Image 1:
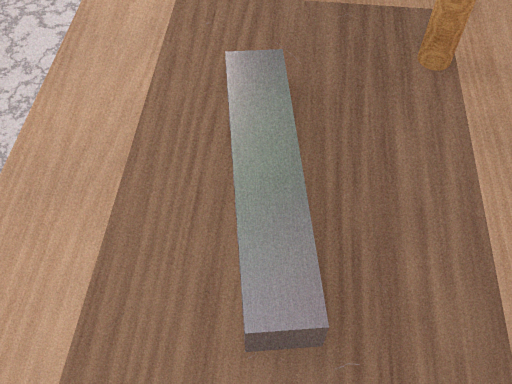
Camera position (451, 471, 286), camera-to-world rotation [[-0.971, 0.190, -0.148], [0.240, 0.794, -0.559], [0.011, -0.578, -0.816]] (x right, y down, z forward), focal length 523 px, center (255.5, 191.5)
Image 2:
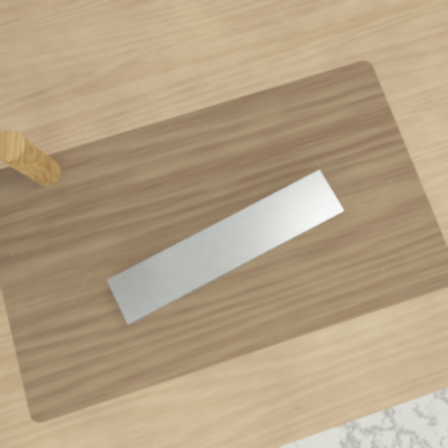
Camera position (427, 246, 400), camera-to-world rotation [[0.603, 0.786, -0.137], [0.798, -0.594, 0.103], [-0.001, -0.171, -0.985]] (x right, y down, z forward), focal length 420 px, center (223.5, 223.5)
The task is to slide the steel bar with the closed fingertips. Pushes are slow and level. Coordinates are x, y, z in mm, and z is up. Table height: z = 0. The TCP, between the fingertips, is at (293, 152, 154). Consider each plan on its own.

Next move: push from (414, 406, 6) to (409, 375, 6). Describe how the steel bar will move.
It slides along with almost no turn.

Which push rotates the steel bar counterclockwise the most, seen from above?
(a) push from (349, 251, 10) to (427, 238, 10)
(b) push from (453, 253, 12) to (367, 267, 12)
(a)

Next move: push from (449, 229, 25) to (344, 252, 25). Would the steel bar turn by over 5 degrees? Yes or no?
Yes

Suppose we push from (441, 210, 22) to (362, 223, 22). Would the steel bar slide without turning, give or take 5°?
No.
